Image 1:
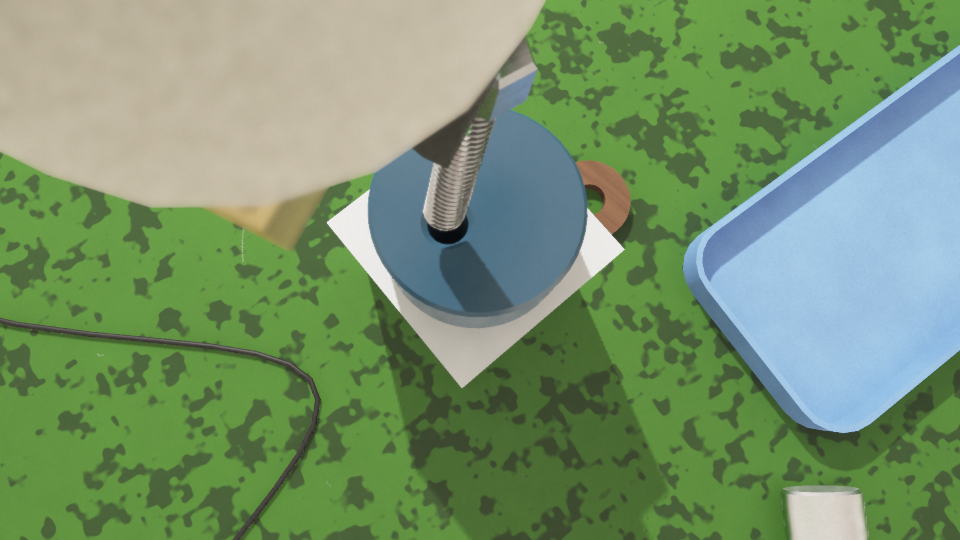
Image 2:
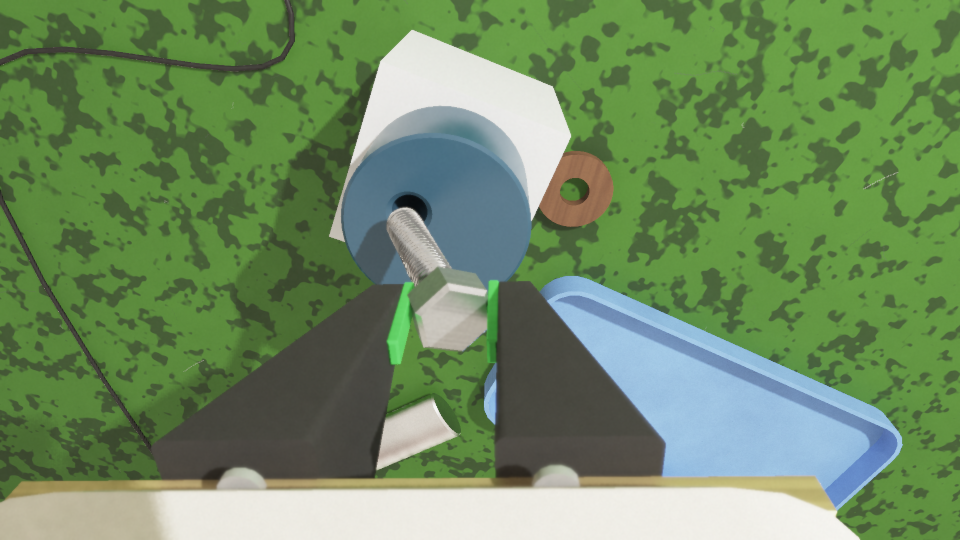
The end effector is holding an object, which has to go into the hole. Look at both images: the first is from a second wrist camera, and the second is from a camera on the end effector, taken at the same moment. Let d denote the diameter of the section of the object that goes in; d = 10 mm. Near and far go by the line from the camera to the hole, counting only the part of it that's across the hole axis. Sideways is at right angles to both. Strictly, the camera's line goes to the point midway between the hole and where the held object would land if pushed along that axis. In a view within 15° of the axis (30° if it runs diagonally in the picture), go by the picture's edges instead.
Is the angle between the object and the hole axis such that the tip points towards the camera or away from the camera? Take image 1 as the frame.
Towards
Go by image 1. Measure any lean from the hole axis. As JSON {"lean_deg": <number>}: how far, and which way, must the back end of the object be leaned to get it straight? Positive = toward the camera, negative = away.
{"lean_deg": 16}
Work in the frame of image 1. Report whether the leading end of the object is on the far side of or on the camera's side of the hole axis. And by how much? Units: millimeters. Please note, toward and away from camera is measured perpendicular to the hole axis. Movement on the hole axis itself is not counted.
0.0 mm
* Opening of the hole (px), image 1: (447, 222)
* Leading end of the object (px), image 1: (443, 214)
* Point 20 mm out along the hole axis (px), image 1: (445, 199)
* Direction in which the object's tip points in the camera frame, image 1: [-0.19, 0.48, 0.86]
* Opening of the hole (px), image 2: (408, 213)
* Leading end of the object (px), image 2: (403, 223)
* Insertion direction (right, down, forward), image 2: [0.03, -0.47, 0.88]
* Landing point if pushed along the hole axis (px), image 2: (407, 211)
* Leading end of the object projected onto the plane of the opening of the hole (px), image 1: (444, 223)
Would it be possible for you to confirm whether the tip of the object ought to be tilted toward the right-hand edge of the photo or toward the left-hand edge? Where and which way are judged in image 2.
It ought to be tilted toward the right-hand edge.
